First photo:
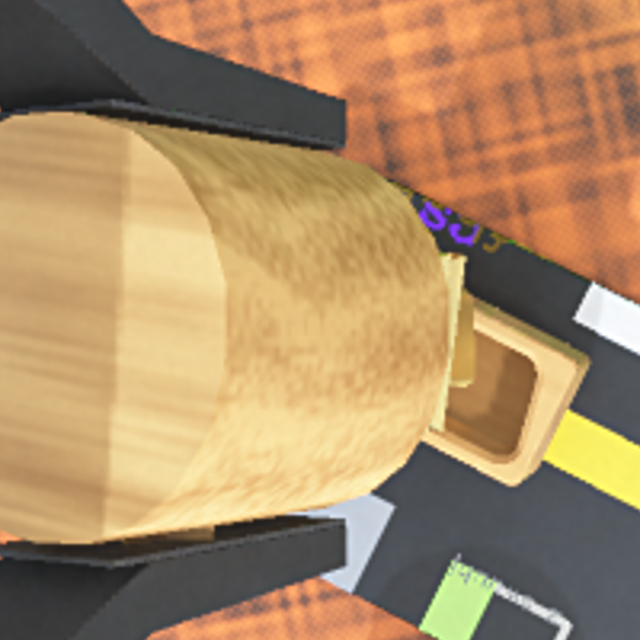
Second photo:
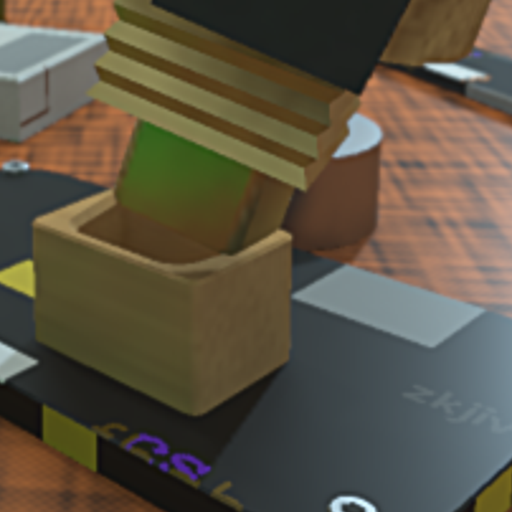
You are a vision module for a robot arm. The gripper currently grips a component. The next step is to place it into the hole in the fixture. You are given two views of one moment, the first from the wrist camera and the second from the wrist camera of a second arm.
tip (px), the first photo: (421, 329)
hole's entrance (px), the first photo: (464, 382)
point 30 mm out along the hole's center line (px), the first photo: (407, 397)
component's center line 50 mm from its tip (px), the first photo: (139, 328)
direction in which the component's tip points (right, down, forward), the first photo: [0.38, 0.00, 0.93]
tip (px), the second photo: (186, 212)
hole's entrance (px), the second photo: (158, 226)
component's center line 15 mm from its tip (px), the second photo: (230, 86)
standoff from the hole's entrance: 4.9 mm
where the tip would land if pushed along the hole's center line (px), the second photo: (186, 255)
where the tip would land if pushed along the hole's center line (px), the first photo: (430, 328)
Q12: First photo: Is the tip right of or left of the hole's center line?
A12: left
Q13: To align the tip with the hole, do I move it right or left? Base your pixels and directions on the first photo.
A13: right
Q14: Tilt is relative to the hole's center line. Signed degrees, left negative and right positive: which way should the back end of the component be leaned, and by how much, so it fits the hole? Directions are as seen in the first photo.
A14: +17°
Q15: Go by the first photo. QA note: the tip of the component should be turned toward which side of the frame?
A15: Left
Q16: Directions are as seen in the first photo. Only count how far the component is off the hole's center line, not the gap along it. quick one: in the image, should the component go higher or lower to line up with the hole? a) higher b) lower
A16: b
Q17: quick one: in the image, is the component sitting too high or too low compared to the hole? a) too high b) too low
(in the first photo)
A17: a
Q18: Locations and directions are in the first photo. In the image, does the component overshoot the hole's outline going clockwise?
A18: No.
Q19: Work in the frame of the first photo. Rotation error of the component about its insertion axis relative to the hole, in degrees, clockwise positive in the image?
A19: -19
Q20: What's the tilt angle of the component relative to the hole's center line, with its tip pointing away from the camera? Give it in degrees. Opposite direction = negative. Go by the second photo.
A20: 4
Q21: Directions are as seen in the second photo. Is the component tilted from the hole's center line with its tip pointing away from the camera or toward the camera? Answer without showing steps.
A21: away
